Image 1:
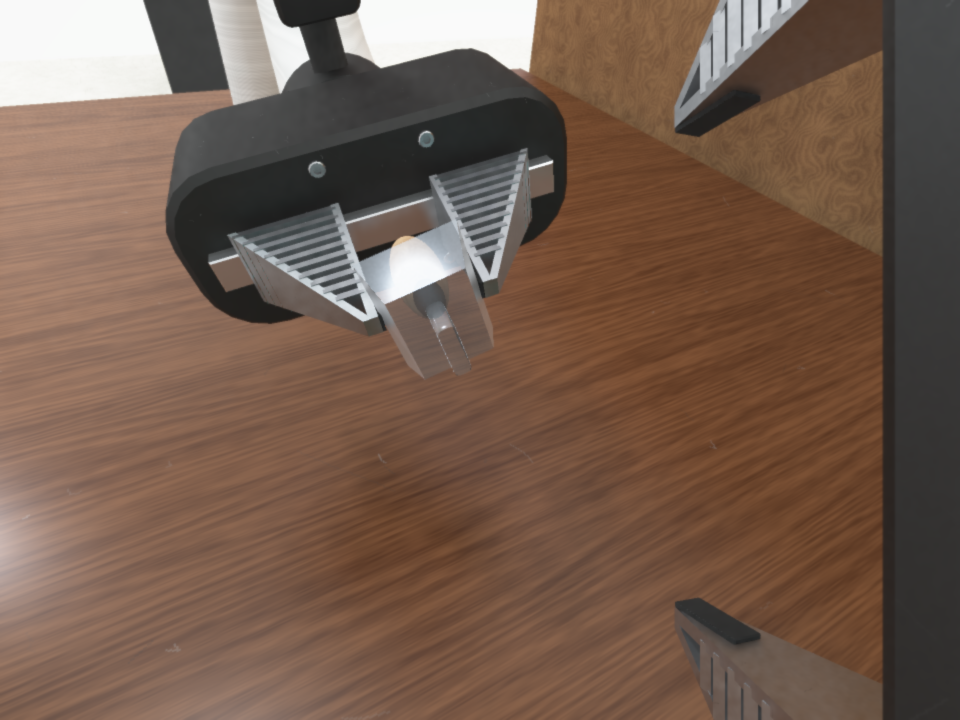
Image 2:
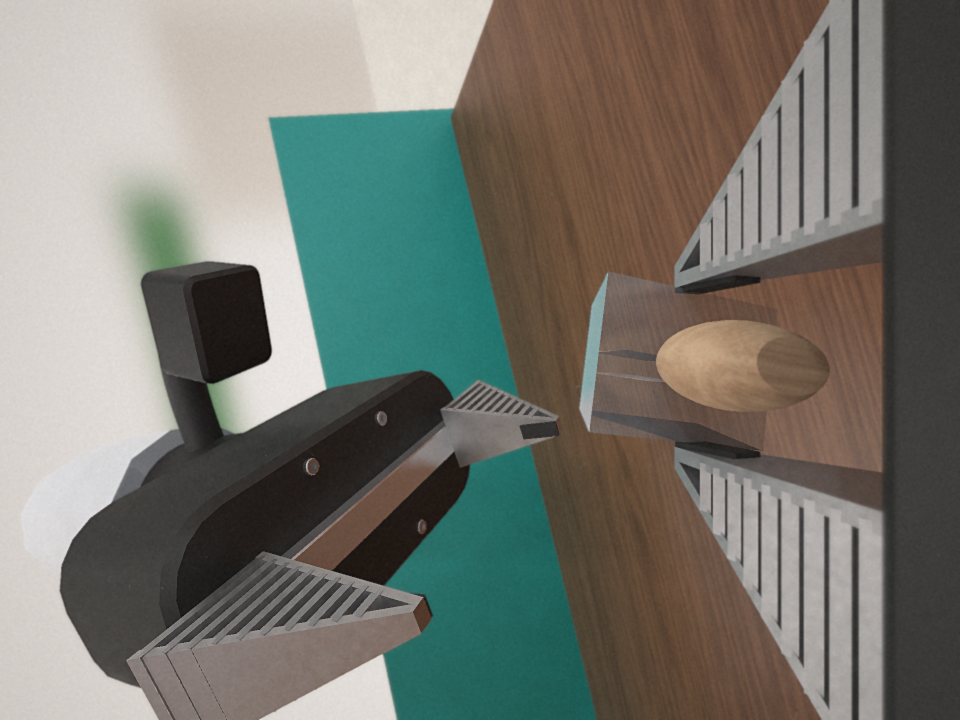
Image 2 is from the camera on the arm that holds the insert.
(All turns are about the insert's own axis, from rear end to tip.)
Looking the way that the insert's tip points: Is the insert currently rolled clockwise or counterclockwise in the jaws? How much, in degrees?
8° clockwise

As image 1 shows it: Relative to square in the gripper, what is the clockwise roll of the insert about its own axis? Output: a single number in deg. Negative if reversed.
-8
